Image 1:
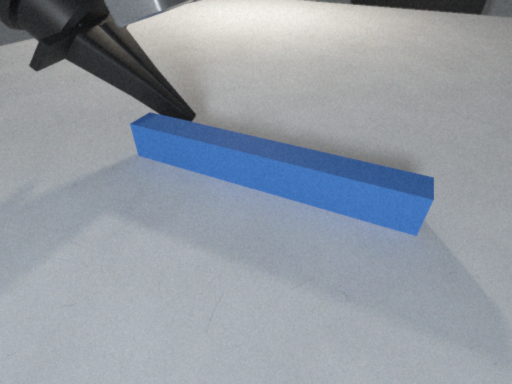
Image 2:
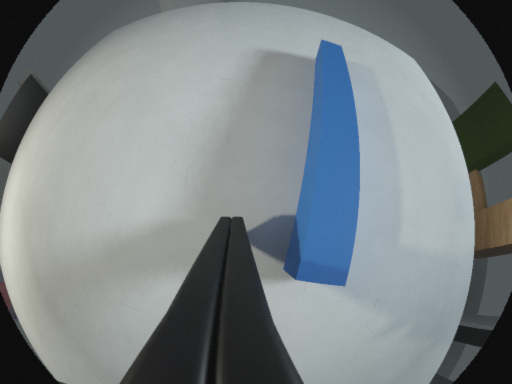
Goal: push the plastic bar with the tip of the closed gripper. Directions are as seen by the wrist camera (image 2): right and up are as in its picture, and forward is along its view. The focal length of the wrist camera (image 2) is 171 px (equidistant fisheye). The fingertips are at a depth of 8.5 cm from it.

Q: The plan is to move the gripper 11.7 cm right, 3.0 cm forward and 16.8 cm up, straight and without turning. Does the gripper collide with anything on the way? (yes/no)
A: yes
